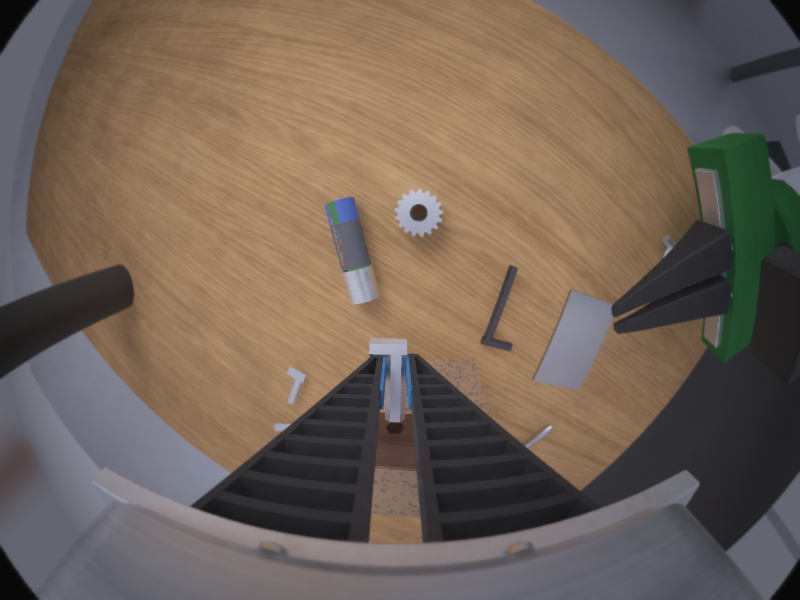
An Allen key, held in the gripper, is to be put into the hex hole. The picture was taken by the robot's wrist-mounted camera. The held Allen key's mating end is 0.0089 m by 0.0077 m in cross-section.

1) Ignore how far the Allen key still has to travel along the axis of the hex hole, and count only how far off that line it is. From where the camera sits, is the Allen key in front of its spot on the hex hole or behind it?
in front
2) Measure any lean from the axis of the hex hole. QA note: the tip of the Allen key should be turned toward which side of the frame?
Right
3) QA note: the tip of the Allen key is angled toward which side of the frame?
Left
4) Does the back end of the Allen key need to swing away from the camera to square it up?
No
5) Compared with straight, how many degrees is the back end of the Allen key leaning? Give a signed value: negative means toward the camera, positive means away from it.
+21°
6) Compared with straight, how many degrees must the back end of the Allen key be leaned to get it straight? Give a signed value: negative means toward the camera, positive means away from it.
-21°
